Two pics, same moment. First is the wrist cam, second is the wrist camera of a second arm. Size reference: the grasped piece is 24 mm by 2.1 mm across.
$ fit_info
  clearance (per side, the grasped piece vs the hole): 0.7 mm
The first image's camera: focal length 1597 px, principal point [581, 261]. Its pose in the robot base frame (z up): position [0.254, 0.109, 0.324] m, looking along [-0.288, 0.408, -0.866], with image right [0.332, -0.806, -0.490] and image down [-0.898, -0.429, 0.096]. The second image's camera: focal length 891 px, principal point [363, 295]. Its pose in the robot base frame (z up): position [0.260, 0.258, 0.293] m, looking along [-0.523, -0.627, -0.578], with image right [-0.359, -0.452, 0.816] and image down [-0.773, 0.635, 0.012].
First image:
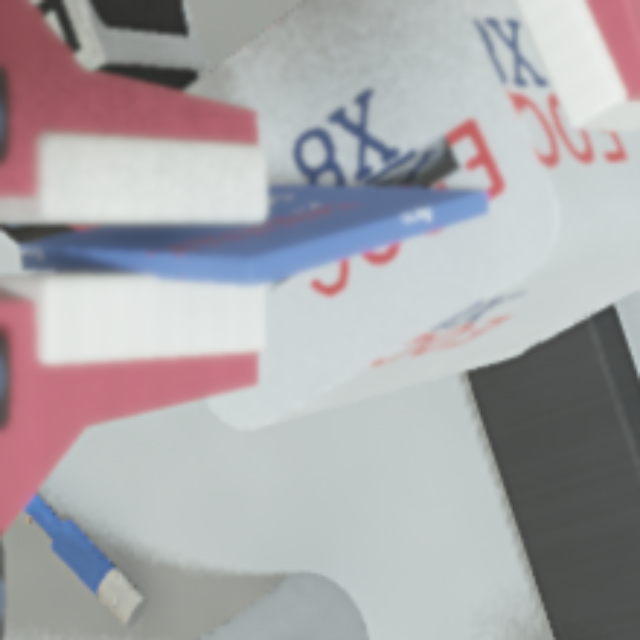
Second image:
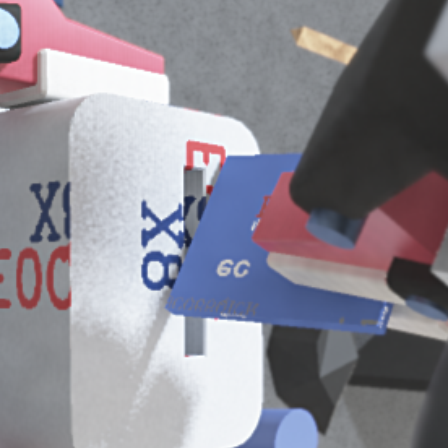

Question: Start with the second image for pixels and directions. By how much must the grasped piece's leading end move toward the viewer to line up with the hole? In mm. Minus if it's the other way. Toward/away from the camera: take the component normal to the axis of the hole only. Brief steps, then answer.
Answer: The second image: leading end at [200, 232], hole at [195, 262]
The first image: leading end at [380, 197], hole at [352, 213]
Let g be the gap along the axis, d the offset away from the second image's camera, and s the offset downward in the second image
s ≈ -4.1 mm
In the second image it looks 0.8 mm out along the axis: 0.69 g + 0.72 d + 0.02 s = 0.8
In the first image it looks -2.8 mm out along the axis: 0.61 g - 0.33 d + 0.72 s = -2.8
Solving: g = 0.6 mm, d = 0.6 mm
Final answer: 0.6
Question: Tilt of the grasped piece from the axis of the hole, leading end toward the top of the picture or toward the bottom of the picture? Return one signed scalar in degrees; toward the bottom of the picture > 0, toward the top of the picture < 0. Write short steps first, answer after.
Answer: Leading end at [200, 232]
10 mm back along its center line: [259, 234]
If it were straight, that would be at [255, 230]
The difference has a component of 4.5 px toward the bottom of the picture
At about 7.73 px/mm, that's 4.5 / 7.73 = 0.6 mm
Its tail end leans asin(0.6 / 10) = 3° that way, so its leading end points toward the top of the picture
Final answer: -3
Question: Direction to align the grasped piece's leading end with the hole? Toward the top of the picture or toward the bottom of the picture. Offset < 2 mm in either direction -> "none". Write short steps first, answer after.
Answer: Leading end at [200, 232], hole at [195, 262]
Gap along the axis ≈ 0.6 mm
Pushed straight in, it lands at [197, 232]
Its miss has a component of 29.8 px toward the top of the picture
Scale that way ≈ 7.36 px/mm
Offset = 29.8 / 7.36 = 4.0 mm
Final answer: down
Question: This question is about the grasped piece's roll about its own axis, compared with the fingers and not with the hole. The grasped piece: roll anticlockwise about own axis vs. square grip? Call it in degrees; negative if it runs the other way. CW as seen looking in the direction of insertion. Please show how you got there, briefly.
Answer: Across its leading end, its midline runs from [168, 311] to [229, 159]
Square in the fingers, that would run from [170, 313] to [227, 157]
So it's rolled about 3° clockwise
Final answer: -3
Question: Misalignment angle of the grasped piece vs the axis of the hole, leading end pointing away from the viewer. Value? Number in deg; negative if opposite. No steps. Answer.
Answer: -5
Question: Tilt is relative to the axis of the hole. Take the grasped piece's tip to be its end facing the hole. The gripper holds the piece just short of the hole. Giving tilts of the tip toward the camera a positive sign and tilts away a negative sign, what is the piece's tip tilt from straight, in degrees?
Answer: +5°
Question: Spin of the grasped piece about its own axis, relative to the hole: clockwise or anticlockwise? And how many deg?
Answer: 29° clockwise
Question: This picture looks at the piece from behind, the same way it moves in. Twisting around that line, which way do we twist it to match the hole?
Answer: Counterclockwise.
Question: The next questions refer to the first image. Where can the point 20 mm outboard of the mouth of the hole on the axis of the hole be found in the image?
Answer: [206, 229]
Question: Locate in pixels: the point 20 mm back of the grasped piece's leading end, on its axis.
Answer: [235, 236]
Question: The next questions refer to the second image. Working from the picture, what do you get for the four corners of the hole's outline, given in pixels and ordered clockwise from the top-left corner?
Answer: [185, 167], [204, 170], [205, 355], [186, 357]
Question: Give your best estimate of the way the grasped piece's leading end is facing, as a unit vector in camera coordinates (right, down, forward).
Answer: [-0.86, -0.06, 0.50]
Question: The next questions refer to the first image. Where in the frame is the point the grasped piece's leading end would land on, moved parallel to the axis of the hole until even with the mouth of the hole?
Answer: [384, 197]
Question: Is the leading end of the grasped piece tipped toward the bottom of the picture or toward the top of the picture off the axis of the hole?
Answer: up
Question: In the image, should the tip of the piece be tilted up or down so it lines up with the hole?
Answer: down
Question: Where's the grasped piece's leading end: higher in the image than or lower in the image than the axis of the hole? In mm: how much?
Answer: 1.2 mm higher
